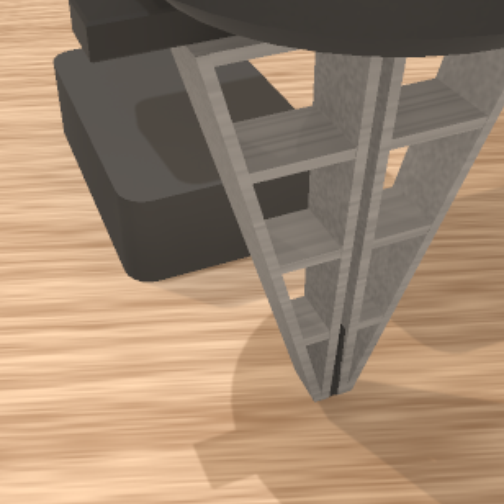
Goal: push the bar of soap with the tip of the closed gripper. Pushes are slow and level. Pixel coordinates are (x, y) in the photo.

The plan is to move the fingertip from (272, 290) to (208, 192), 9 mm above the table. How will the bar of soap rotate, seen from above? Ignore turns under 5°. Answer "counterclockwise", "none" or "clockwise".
none

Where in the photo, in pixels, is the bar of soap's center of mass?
(178, 136)

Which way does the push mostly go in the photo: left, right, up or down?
up
